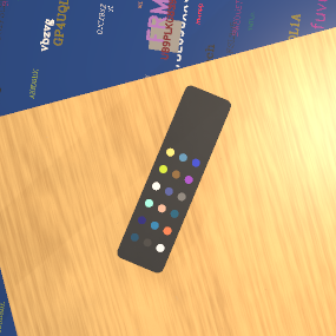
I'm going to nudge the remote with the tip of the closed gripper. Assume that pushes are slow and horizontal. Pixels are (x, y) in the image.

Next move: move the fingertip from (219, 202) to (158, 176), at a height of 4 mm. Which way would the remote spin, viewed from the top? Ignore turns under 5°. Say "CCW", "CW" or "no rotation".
CW
